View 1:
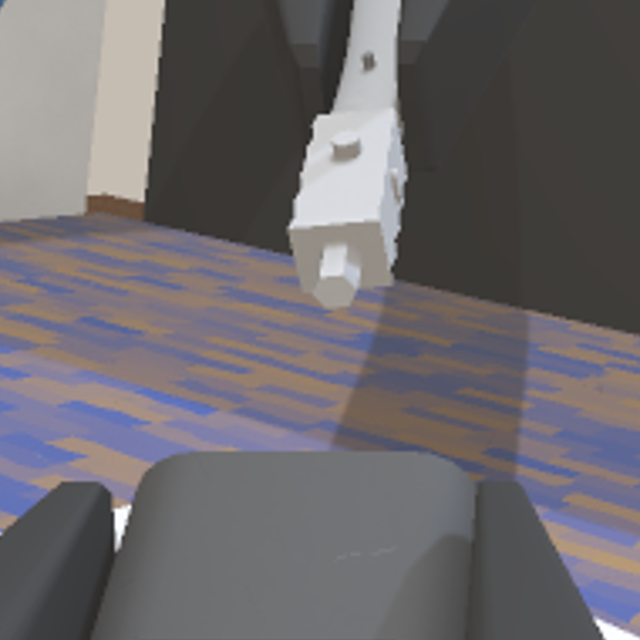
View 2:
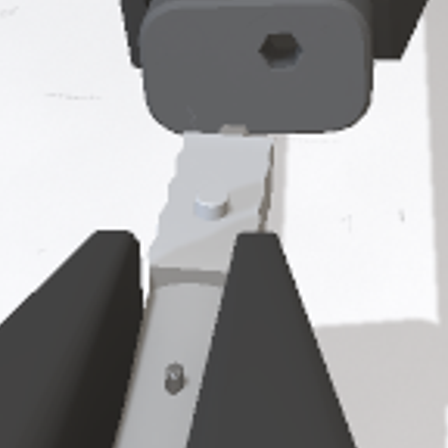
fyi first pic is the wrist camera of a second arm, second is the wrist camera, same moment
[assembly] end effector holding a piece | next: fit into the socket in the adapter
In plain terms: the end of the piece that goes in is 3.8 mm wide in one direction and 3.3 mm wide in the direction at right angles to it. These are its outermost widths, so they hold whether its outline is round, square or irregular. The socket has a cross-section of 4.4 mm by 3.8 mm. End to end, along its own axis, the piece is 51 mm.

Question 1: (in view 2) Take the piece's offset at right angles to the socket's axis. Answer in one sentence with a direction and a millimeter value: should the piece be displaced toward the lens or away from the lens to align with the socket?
It should be displaced 1.7 mm away from the lens.

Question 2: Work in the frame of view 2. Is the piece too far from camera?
No

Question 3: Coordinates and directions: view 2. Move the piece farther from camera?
Yes

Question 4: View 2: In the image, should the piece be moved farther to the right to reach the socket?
Yes

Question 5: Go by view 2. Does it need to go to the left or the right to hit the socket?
right

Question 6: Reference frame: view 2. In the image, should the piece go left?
No
